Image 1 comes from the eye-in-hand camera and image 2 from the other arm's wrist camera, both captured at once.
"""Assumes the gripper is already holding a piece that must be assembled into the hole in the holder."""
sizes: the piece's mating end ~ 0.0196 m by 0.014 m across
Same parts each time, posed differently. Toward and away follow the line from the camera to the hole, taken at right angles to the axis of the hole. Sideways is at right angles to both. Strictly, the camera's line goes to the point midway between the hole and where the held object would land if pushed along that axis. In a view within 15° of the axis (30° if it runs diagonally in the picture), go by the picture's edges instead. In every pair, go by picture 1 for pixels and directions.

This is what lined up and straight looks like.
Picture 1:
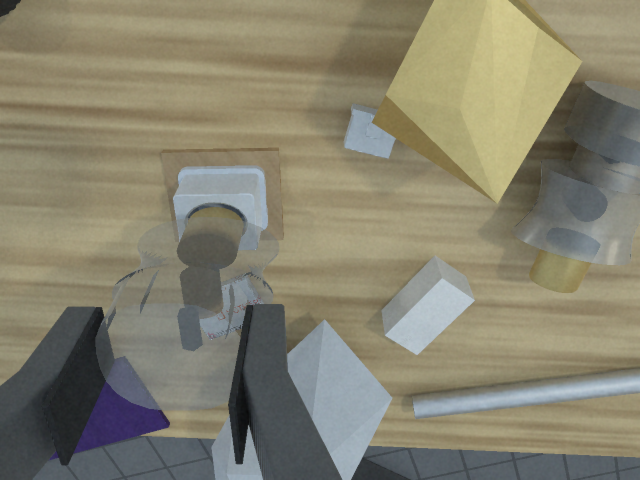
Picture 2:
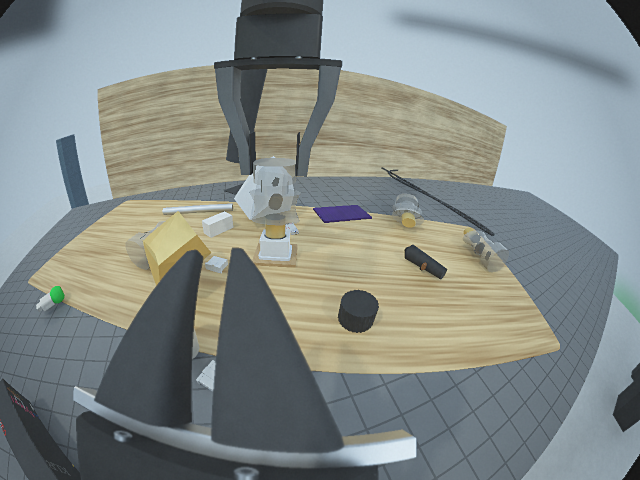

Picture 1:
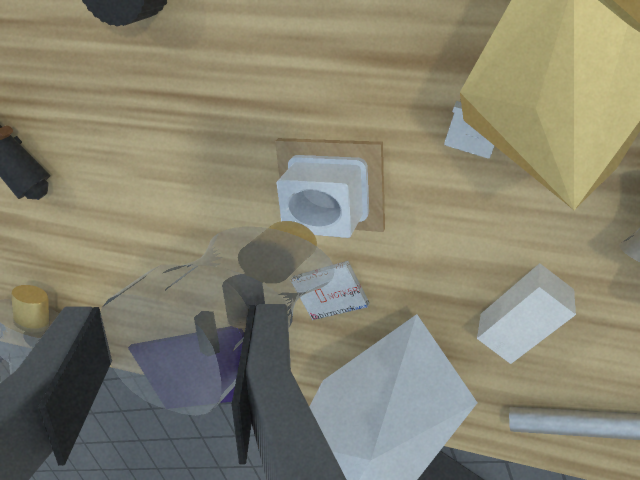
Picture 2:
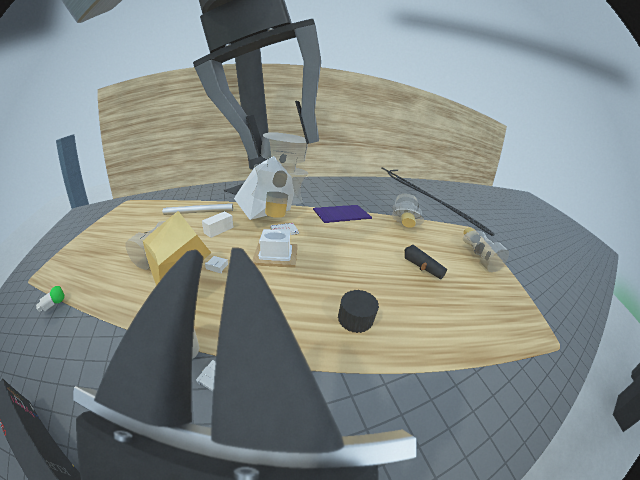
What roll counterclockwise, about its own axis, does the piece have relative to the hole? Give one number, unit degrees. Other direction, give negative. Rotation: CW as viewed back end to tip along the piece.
+1
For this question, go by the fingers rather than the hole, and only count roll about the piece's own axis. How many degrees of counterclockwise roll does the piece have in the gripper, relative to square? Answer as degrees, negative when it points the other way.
+3
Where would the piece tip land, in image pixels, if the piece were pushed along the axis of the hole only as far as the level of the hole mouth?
[313, 209]
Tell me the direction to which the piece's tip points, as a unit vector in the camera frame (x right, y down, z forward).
[0.43, -0.41, 0.80]

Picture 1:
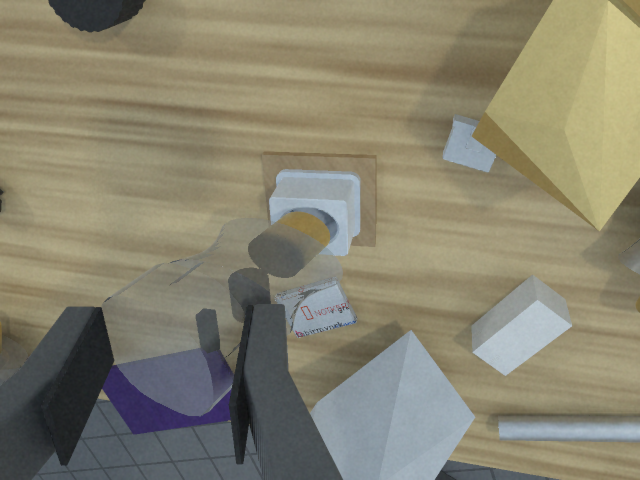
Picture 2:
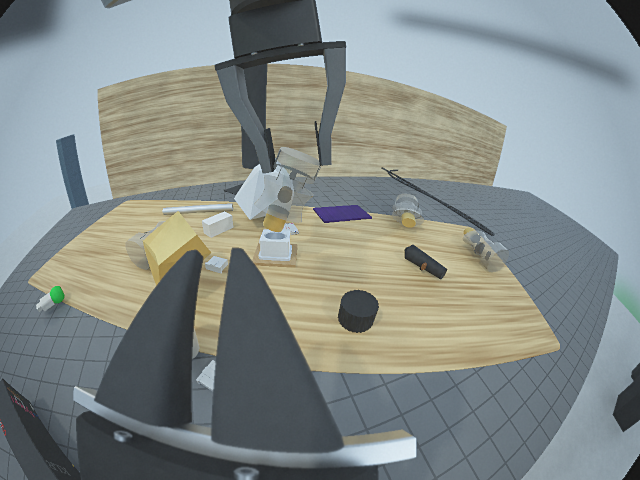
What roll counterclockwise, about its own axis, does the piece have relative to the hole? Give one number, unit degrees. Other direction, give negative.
-1
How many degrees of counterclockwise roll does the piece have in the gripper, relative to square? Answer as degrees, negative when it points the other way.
0
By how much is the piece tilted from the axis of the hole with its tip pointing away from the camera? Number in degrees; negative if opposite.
-9
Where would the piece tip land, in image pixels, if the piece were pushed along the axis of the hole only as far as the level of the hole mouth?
[313, 214]
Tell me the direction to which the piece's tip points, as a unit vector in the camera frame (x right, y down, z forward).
[0.51, -0.46, 0.72]

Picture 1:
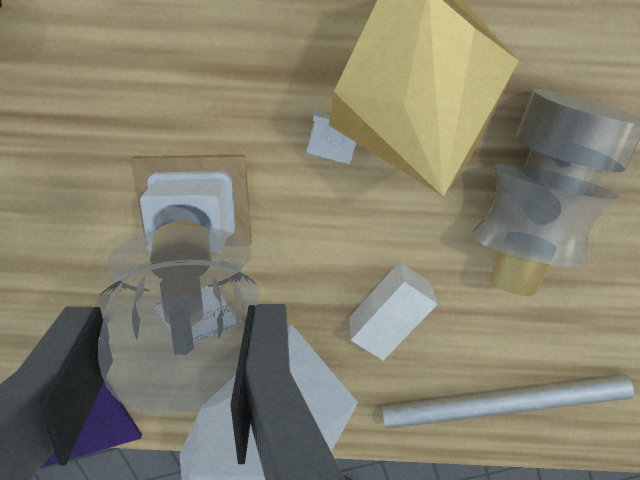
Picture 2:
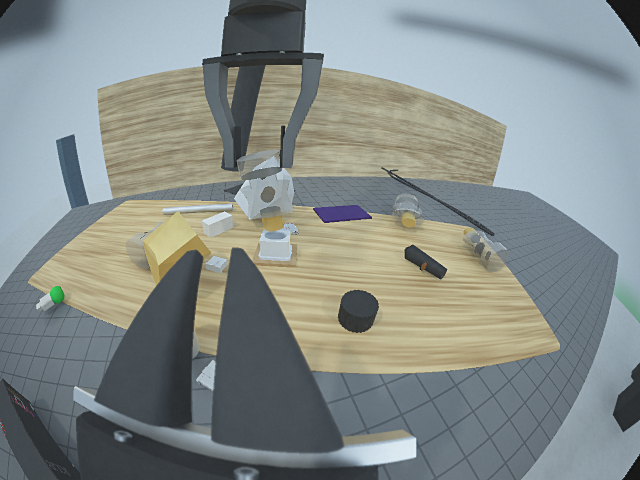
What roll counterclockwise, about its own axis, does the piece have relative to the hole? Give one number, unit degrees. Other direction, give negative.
0
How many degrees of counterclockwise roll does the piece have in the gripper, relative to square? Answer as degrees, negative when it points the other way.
0
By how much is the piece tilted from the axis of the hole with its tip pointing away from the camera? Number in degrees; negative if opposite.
+6
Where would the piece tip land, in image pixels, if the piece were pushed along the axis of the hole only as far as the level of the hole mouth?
[185, 229]
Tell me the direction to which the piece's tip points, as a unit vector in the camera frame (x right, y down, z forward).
[-0.18, -0.42, 0.89]

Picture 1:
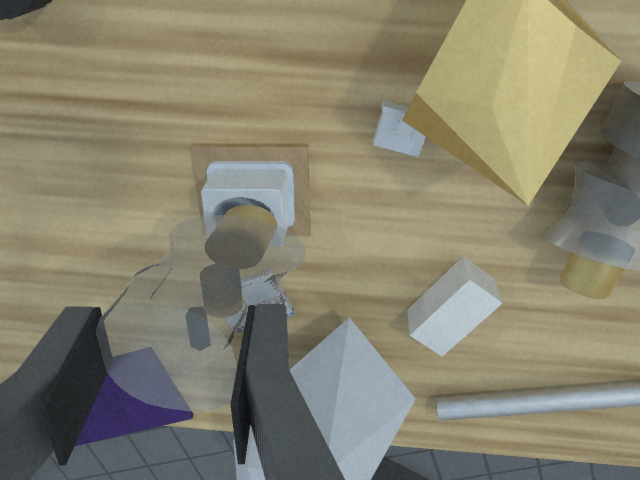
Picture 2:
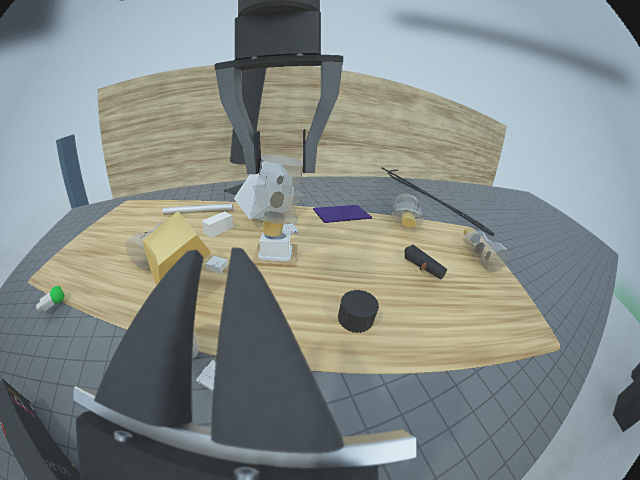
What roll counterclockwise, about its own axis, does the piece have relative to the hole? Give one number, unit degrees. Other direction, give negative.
0
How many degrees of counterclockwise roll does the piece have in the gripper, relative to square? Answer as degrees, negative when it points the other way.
0
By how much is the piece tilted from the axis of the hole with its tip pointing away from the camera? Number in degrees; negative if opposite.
-4
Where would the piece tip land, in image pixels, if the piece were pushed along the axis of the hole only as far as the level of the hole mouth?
[252, 218]
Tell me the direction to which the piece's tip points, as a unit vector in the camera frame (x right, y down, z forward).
[0.20, -0.51, 0.84]
